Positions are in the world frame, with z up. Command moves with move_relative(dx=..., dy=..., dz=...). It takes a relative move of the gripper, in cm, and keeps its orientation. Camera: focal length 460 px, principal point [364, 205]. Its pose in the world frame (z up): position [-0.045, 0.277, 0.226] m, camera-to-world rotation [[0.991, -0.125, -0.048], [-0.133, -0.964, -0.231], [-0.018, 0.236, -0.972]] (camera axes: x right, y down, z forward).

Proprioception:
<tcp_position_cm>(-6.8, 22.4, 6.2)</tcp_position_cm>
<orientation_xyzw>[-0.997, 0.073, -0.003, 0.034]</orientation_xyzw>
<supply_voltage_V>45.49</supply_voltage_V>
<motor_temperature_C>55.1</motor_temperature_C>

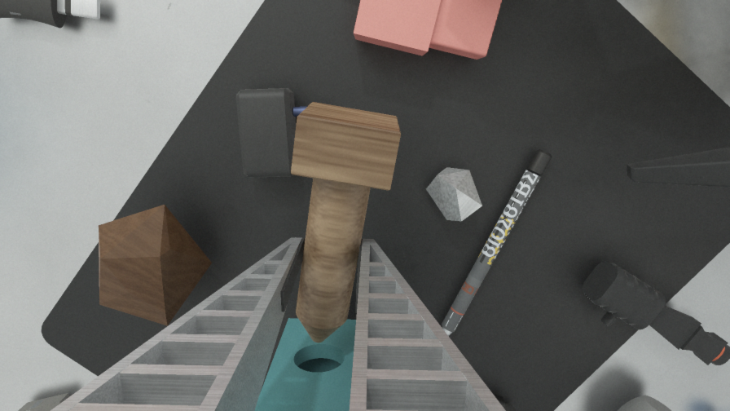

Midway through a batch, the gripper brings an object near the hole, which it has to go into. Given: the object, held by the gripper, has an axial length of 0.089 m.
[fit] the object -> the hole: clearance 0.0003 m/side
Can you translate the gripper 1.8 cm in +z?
move_relative(dx=0.0, dy=0.0, dz=1.8)

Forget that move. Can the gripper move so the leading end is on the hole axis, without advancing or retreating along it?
move_relative(dx=0.0, dy=0.0, dz=-0.3)
